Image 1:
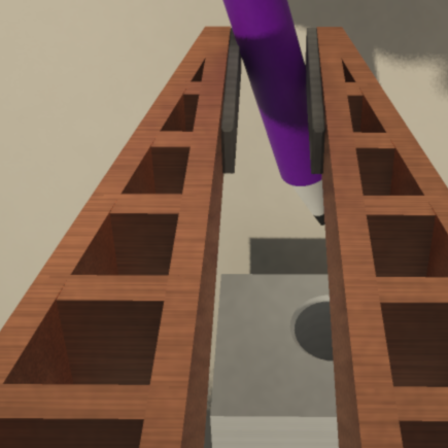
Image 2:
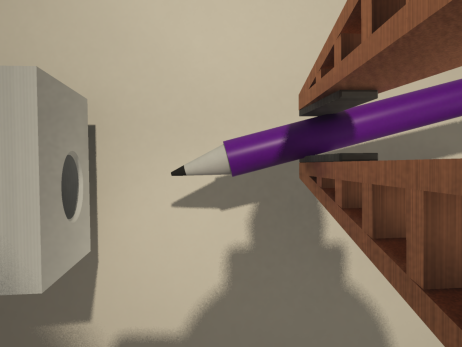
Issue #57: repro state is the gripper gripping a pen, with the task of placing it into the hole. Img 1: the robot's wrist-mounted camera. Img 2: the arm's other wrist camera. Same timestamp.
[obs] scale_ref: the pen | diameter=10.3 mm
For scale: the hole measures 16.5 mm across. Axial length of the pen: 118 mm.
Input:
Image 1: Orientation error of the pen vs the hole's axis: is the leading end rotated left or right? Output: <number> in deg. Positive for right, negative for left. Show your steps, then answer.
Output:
Leading end at (322, 223)
50 mm back along its center line: (263, 25)
If it were straight, that would be at (333, 7)
The difference has a component of 68.5 px left
At about 5.83 px/mm, that's 68.5 / 5.83 = 11.7 mm
Its back end leans asin(11.7 / 50) = 14° that way, so its leading end points right
Answer: 14

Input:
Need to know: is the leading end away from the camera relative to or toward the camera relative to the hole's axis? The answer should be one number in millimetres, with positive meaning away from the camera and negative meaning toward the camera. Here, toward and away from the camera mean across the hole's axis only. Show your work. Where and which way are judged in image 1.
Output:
Image 1: leading end at (322, 223), hole at (332, 327)
Image 2: leading end at (171, 174), hole at (73, 186)
Let g be the gap along the axis, d the offset away from image 1's camera, and s the offset to the right in image 1
s ≈ -3.3 mm
In image 1 it looks 20.3 mm out along the axis: 0.65 g + 0.76 d + 0.01 s = 20.3
In image 2 it looks 25.2 mm out along the axis: 0.96 g + 0.28 d - 0.01 s = 25.2
Solving: g = 24.5 mm, d = 5.8 mm
Answer: 5.8

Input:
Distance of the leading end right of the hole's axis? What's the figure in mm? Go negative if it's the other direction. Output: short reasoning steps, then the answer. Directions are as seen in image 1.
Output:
Leading end at (322, 223), hole at (332, 327)
Gap along the axis ≈ 24.5 mm
Pushed straight in, it lands at (318, 305)
Its miss has a component of 15.0 px left
Scale that way ≈ 4.56 px/mm
Offset = 15.0 / 4.56 = 3.3 mm
Answer: -3.3

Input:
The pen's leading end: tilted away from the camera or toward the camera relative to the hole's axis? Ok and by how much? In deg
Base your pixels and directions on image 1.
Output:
Away, 6°
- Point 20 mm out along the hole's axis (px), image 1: (336, 260)
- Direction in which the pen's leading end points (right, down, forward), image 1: [0.24, 0.77, 0.59]
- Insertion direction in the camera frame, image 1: [0.00, 0.84, 0.55]
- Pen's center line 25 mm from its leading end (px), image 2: (257, 151)
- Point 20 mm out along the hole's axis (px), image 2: (152, 185)
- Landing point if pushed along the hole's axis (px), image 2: (79, 175)

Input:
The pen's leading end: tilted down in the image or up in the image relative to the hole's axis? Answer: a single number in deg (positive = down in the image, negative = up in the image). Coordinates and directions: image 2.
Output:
14
